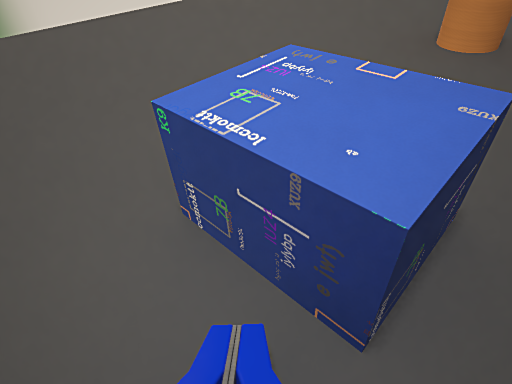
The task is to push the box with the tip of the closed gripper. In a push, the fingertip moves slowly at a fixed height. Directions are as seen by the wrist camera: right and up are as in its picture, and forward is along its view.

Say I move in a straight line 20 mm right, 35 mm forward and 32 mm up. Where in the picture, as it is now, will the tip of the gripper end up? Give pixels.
(293, 238)

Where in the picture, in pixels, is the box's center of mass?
(318, 165)

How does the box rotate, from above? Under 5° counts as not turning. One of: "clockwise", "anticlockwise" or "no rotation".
no rotation

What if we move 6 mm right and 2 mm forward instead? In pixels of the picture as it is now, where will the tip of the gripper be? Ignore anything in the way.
(259, 357)

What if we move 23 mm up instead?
(239, 284)
